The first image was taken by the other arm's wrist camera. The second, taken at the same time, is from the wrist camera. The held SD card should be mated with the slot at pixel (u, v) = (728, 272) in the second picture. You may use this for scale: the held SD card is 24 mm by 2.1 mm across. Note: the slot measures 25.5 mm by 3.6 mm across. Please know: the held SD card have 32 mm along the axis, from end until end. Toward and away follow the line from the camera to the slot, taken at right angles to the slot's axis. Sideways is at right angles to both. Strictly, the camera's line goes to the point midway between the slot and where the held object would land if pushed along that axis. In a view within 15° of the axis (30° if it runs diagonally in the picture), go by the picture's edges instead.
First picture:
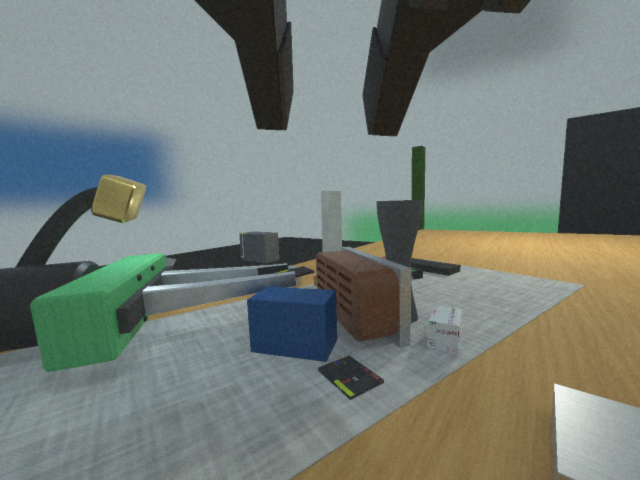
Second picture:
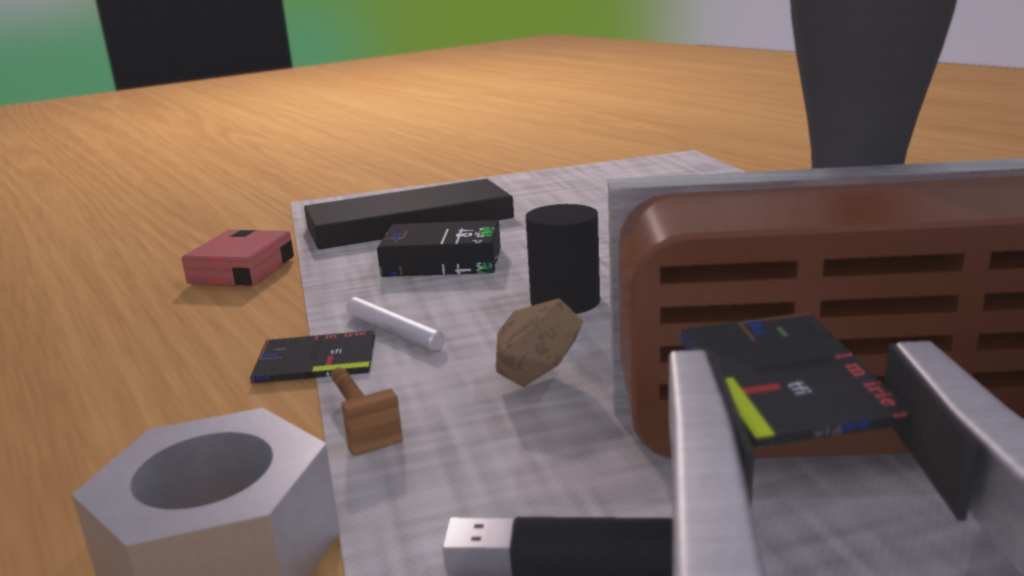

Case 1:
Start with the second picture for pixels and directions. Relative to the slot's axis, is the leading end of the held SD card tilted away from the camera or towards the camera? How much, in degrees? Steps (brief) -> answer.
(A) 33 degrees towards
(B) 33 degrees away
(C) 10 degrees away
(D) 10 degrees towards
Leading end at (744, 325)
30 mm back along its center line: (827, 423)
If it were straight, that would be at (789, 410)
The difference has a component of 30.4 px away from the camera
At about 5.95 px/mm, that's 30.4 / 5.95 = 5.1 mm
Its rear end leans asin(5.1 / 30) = 10° that way, so its leading end points towards the camera
Answer: D
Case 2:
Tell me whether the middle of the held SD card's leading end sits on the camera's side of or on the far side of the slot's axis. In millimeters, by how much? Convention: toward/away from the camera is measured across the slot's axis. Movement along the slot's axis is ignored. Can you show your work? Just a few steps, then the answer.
The second picture: leading end at (744, 325), slot at (728, 272)
The first picture: leading end at (308, 269), slot at (320, 262)
Let g be the gap along the axis, d the offset away from the second picture's camera, and s the offset to the right in the second picture
s ≈ -2.0 mm
In the second picture it looks 9.5 mm out along the axis: 0.4 g + 0.92 d + 0.01 s = 9.5
In the first picture it looks 11.7 mm out along the axis: 0.96 g - 0.07 d - 0.27 s = 11.7
Solving: g = 12.0 mm, d = 5.1 mm
Answer: far side, 5.1 mm
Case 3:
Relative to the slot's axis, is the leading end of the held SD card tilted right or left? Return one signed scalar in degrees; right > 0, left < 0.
-8
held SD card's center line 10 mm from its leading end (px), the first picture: (299, 271)
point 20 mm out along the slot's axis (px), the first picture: (300, 264)
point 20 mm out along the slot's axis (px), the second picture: (752, 315)
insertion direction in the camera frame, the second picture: [0.03, -0.37, 0.93]
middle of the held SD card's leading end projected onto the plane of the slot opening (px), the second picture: (730, 299)
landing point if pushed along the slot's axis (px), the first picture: (321, 267)
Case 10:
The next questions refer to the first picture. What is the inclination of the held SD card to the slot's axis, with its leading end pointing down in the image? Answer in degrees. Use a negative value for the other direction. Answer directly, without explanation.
-8
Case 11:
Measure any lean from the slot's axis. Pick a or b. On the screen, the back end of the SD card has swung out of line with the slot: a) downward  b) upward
a
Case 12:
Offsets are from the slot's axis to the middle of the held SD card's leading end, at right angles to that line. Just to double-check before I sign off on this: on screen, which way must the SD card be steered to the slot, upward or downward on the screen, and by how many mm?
Upward, 5.4 mm
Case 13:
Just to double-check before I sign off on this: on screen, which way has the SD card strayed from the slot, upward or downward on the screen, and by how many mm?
Downward, 5.4 mm
